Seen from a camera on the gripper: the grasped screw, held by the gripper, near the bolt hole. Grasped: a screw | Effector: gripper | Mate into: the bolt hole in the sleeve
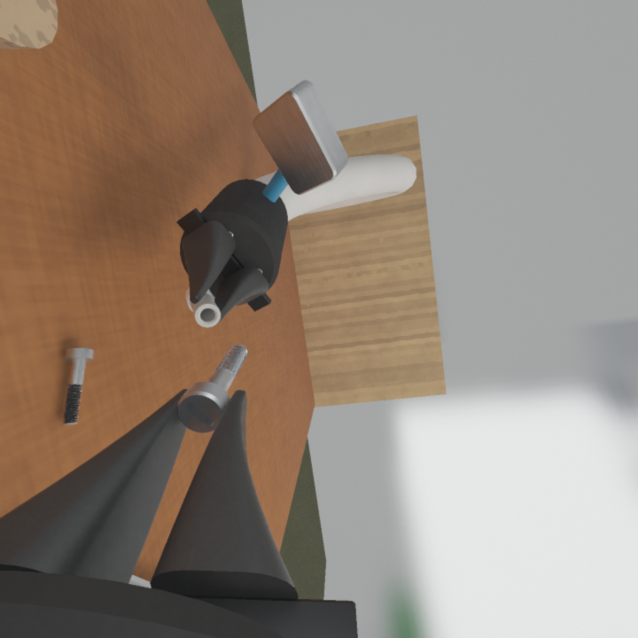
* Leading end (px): [239, 352]
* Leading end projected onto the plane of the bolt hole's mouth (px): [221, 320]
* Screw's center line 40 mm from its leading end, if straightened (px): [265, 398]
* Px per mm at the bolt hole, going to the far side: 1.7
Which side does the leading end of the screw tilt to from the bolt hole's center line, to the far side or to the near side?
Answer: Far side
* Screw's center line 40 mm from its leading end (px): [207, 401]
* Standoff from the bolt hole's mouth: 45.4 mm
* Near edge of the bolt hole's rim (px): [204, 309]
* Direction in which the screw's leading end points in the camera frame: [0.03, -0.30, 0.95]
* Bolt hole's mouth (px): [208, 315]
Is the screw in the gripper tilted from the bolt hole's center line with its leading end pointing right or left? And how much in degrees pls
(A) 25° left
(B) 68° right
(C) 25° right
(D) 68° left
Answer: C
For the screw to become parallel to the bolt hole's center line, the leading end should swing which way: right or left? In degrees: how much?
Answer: Left, 25°
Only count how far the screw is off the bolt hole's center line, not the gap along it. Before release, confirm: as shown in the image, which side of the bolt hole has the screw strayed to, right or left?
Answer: Right
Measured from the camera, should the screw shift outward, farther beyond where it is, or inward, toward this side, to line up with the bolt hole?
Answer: Inward
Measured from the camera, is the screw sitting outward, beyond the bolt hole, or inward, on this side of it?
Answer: Outward
